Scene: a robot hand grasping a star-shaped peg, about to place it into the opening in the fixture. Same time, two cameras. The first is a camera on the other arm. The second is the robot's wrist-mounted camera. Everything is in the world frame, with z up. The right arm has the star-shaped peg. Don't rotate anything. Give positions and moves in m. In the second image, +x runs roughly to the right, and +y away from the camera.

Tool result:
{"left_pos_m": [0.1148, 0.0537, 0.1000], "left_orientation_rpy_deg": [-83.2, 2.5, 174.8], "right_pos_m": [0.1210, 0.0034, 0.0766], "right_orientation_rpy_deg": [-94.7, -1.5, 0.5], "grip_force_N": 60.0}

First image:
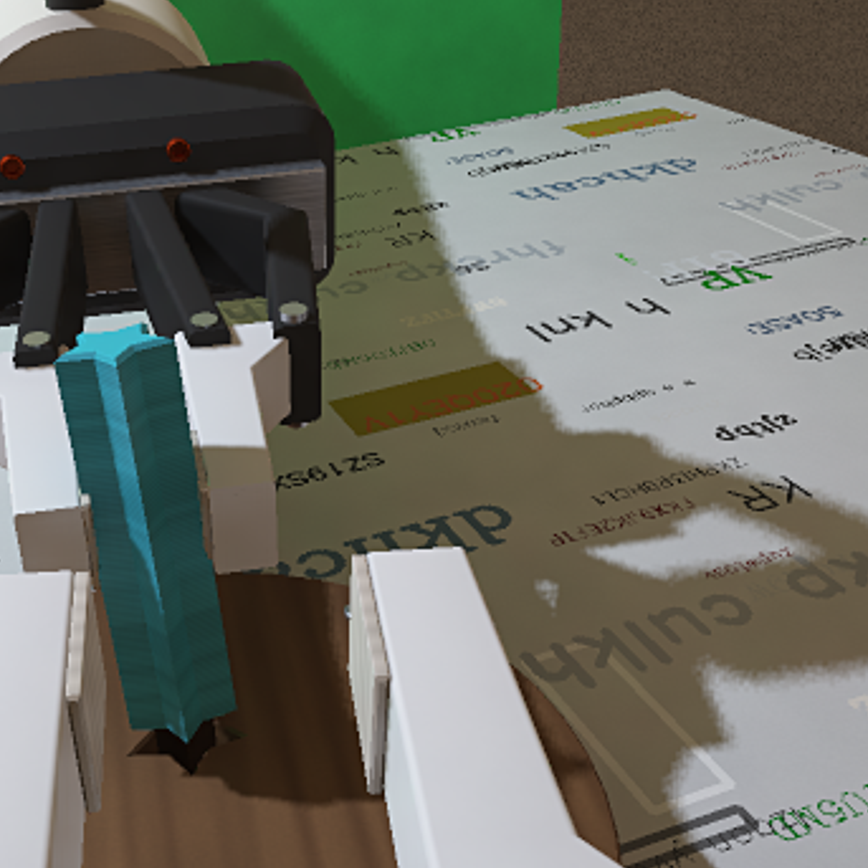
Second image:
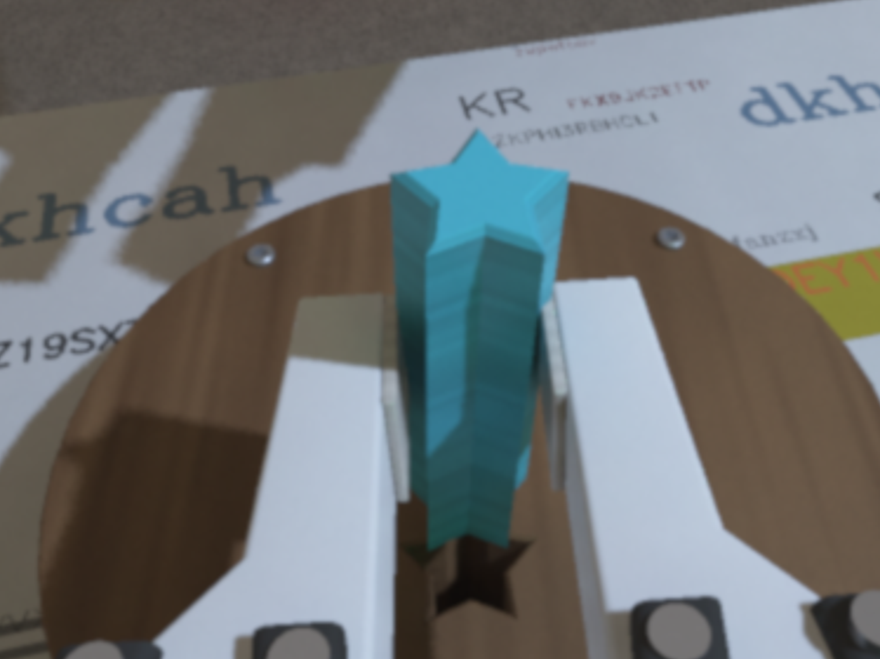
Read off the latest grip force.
60.0 N
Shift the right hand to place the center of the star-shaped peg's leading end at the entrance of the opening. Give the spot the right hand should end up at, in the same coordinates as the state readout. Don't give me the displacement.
[0.1211, -0.0010, 0.0687]
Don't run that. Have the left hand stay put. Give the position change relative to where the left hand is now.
[0.0000, 0.0000, 0.0000]
